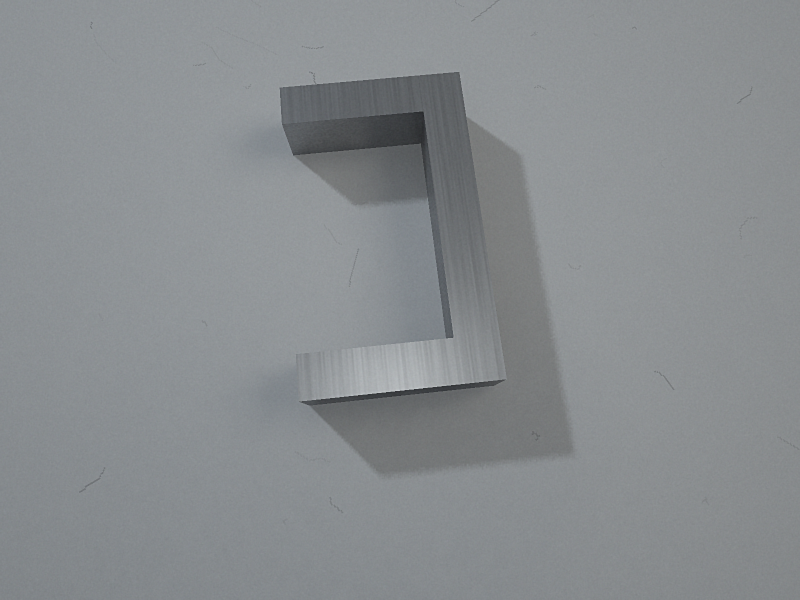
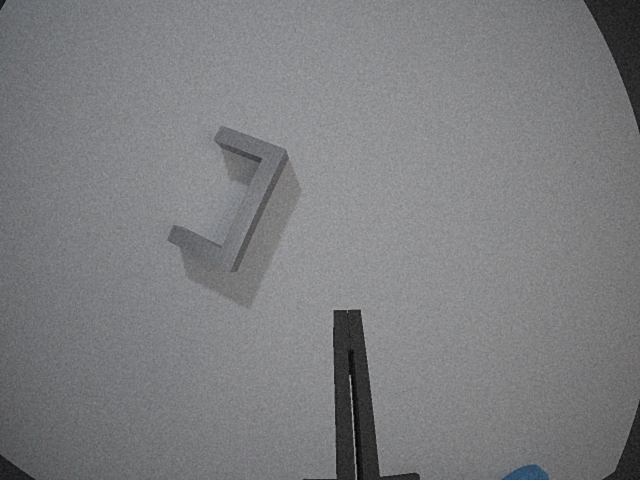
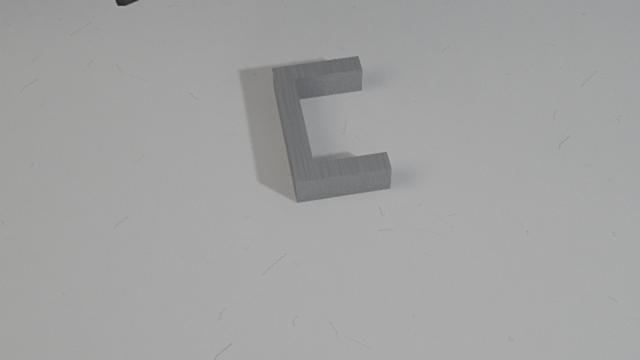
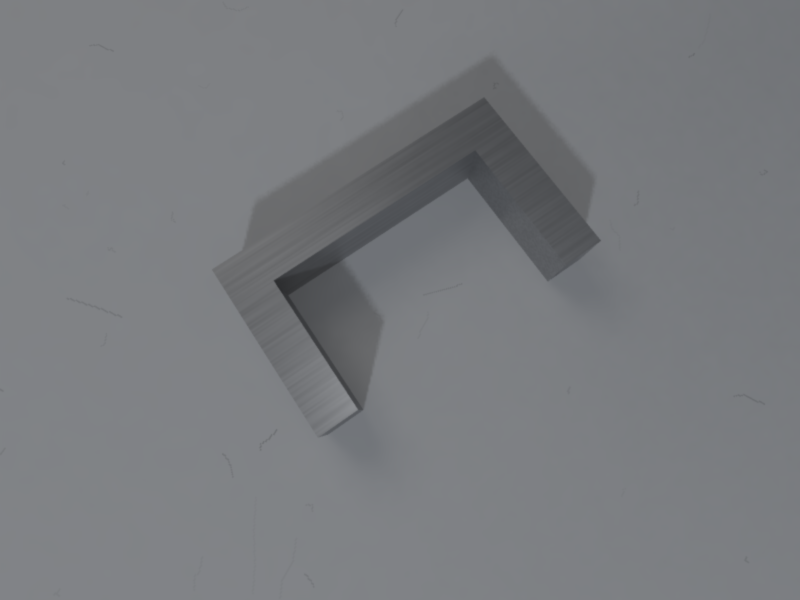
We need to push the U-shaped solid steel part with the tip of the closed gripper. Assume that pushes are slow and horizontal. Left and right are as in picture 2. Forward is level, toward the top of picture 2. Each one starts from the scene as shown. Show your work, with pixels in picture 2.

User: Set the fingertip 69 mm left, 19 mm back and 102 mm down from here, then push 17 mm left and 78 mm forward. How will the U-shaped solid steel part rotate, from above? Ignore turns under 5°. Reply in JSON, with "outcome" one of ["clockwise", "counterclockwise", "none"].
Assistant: Center of mass: (236, 201)
Path: (253, 317) to (233, 223)
Looking along the push, its line passes 8 mm left of the center of mass.
Pushing on the left turns it clockwise.
Answer: {"outcome": "clockwise"}

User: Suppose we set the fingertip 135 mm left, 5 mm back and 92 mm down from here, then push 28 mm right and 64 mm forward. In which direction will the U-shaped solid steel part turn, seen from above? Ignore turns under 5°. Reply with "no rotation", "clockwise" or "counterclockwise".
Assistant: Center of mass: (236, 201)
Path: (175, 299) to (205, 223)
Looking along the push, its line passes 15 mm left of the center of mass.
Pushing on the left turns it clockwise.
Answer: clockwise

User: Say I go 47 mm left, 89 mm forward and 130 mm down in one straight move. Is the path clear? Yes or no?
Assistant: Path of the gripper's tip: (346, 324) to (284, 194)
Height above the table: 108 mm to -22 mm
After 130 mm, a finger hits the table at (290, 220).
Answer: No
